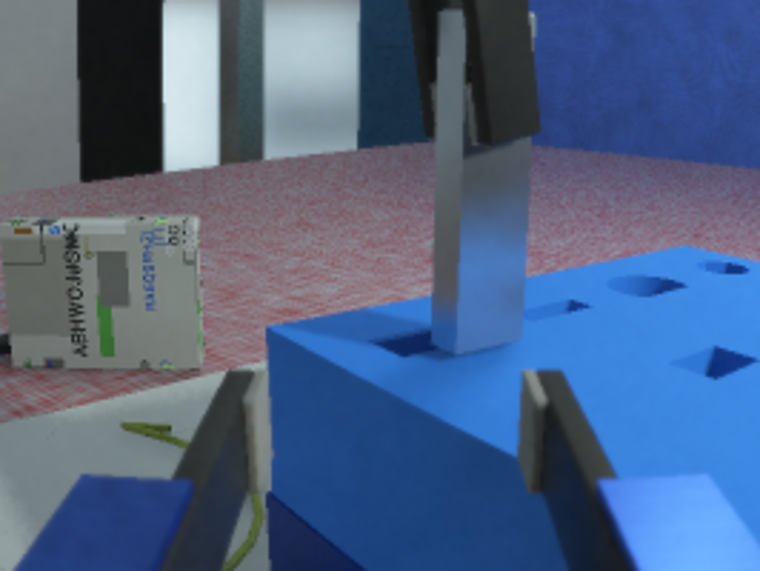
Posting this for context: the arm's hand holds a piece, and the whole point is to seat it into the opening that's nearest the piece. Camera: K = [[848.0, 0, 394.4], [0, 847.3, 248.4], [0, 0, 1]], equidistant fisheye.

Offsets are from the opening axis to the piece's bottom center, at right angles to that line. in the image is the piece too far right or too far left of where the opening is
too far right
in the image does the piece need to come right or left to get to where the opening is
left
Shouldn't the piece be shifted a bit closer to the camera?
No
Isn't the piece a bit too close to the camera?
Yes
